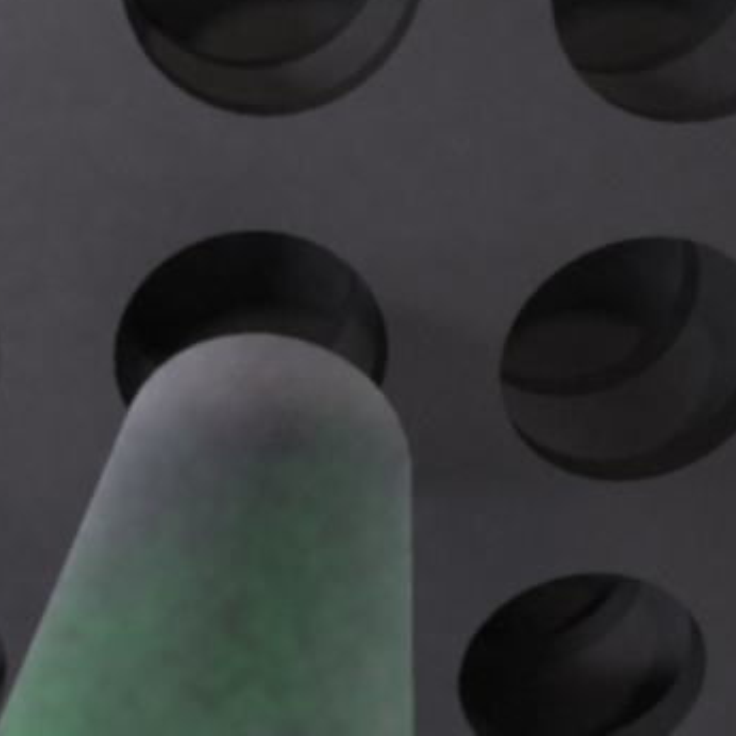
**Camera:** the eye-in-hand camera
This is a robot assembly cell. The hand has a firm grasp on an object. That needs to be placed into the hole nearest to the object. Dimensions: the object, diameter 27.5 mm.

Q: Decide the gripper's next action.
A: Swing the object's back end 11 degrees right and 3 degrees to the far side, pivoting on its tip. Move the object 3.3 mm to the near side. Then push it straight in.
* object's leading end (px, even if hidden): (265, 455)
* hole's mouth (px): (250, 357)
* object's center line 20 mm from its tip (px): (240, 578)
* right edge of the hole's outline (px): (386, 333)
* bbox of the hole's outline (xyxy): [114, 231, 387, 475]
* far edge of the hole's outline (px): (272, 473)
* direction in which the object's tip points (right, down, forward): [0.20, -0.34, 0.92]
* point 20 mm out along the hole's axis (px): (269, 457)
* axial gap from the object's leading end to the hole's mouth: 14.2 mm
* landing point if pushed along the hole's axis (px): (251, 385)
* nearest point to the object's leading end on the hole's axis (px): (263, 425)
